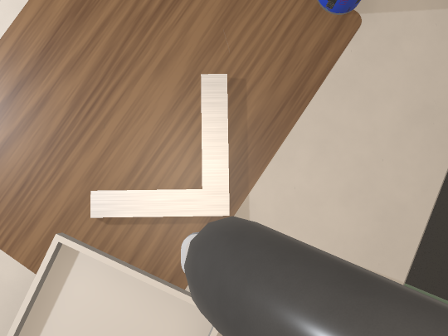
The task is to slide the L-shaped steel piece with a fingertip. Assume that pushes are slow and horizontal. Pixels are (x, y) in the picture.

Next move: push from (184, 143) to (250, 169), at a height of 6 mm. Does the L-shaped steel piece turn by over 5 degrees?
Yes.
